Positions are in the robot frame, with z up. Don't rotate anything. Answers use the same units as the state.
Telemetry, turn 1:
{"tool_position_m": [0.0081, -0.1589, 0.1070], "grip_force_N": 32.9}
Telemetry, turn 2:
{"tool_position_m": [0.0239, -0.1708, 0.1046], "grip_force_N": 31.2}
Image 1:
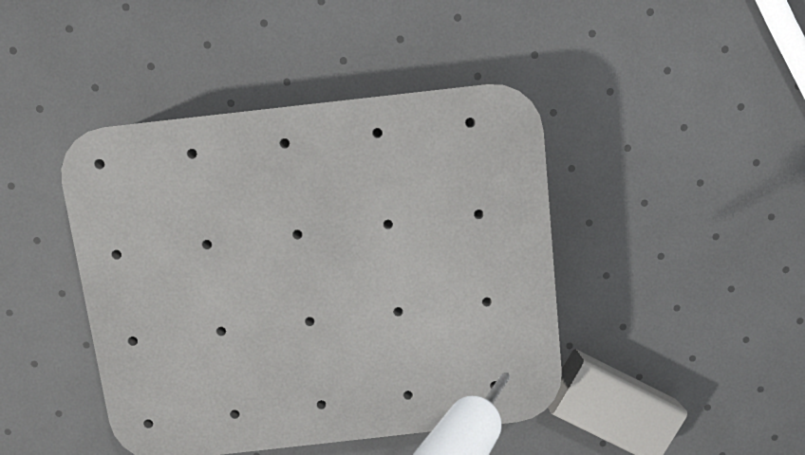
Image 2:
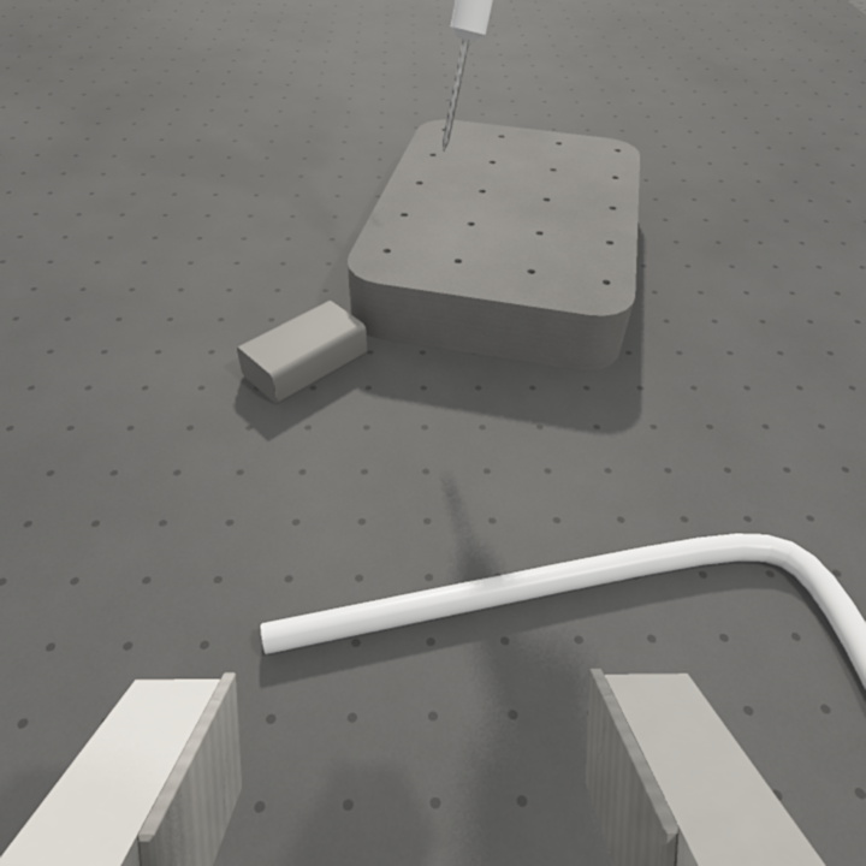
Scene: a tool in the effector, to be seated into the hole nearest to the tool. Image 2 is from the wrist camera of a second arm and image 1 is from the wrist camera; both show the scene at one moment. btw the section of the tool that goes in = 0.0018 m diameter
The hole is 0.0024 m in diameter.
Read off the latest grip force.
31.2 N
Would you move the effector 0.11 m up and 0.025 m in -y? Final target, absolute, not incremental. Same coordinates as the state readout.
[0.0239, -0.1958, 0.2146]
